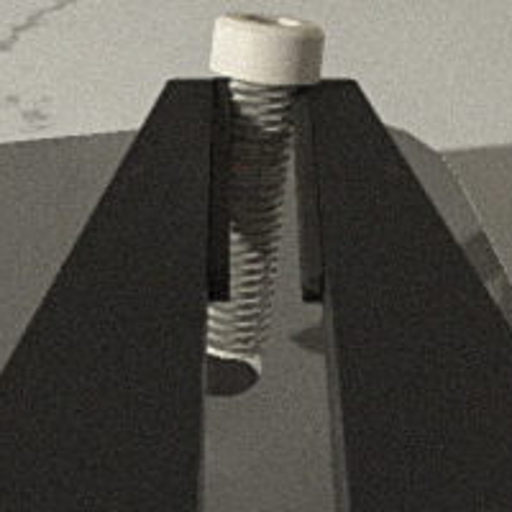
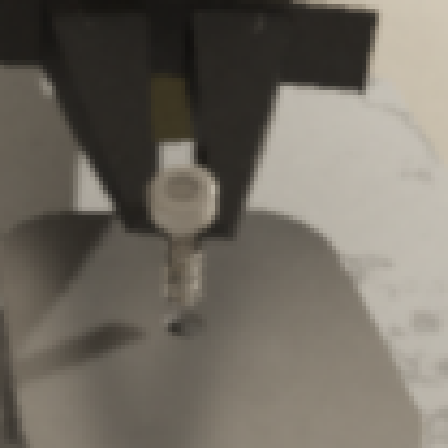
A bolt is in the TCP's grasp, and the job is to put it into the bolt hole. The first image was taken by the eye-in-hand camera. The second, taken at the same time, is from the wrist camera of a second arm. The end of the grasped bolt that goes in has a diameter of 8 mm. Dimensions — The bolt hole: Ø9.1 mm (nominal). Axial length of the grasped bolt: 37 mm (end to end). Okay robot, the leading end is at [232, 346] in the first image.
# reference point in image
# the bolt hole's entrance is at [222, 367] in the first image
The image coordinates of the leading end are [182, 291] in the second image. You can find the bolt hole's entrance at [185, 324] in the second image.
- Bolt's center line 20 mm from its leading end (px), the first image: [253, 172]
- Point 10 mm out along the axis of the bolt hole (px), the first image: [222, 301]
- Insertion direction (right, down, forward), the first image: [0.00, 0.90, 0.44]
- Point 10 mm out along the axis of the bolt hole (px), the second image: [190, 286]
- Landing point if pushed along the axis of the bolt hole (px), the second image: [179, 315]
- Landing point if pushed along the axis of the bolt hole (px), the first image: [232, 387]
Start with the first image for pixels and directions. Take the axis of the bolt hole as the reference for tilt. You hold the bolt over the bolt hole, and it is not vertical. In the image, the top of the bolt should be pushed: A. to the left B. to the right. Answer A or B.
A
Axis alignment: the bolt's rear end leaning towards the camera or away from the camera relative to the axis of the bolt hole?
Away
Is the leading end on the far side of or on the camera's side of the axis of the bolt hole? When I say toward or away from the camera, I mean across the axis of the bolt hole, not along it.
Camera's side
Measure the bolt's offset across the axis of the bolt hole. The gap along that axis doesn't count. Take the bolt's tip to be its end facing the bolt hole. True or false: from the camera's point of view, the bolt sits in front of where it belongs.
True
